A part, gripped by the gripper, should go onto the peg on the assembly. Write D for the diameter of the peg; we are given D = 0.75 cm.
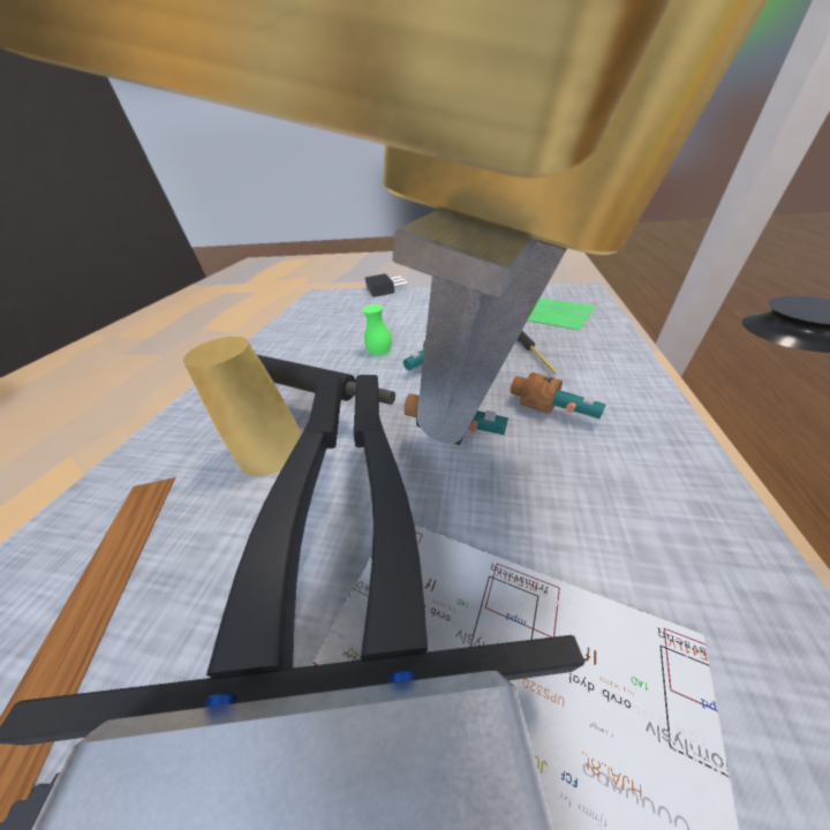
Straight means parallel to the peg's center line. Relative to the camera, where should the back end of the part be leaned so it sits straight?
Toward the camera

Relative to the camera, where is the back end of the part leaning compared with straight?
Away from the camera

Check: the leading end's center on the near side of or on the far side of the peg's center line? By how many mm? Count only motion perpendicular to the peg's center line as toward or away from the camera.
far side, 1.1 mm

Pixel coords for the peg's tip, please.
[392, 398]

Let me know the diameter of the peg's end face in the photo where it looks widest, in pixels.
14 px

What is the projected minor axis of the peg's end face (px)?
6 px

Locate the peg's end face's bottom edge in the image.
[390, 404]

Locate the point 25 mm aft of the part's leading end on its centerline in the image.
[454, 414]

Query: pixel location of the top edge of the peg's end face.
[393, 391]

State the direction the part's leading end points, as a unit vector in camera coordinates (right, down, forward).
[-0.94, -0.22, 0.27]

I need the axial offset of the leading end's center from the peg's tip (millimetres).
9.0 mm

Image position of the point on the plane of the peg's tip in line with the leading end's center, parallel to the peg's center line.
[392, 400]

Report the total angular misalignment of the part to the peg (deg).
7°
